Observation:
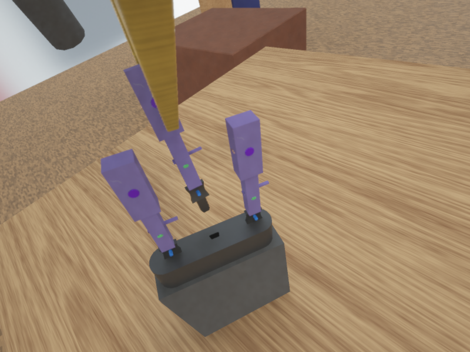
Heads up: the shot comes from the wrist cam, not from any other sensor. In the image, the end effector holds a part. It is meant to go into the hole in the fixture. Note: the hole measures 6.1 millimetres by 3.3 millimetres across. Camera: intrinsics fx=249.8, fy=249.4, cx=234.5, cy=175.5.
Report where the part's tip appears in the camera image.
(206, 210)
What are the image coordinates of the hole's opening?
(214, 235)
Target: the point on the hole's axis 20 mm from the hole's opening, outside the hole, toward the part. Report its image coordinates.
(208, 215)
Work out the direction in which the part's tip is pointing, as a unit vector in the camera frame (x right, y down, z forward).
[0.26, 0.78, 0.56]
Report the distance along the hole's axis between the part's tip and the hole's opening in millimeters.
15 mm
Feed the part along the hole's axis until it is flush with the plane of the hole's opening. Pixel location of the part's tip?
(211, 225)
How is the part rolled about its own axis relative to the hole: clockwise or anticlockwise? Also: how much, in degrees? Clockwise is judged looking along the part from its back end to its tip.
Can't tell exactly from this view: somewhere between 19.0 degrees clockwise and 11.0 degrees anticlockwise. I'd look again from closer, or from another side.
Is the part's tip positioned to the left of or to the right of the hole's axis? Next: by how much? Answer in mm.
0 mm
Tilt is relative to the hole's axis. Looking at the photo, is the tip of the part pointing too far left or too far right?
It's pointing too far right.
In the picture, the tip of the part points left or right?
right
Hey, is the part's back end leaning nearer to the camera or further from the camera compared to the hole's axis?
Further
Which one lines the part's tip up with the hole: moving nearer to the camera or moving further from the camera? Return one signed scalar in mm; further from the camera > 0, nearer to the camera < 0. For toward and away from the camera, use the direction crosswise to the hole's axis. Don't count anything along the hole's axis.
-8
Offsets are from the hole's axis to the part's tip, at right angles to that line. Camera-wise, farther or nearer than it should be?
Farther
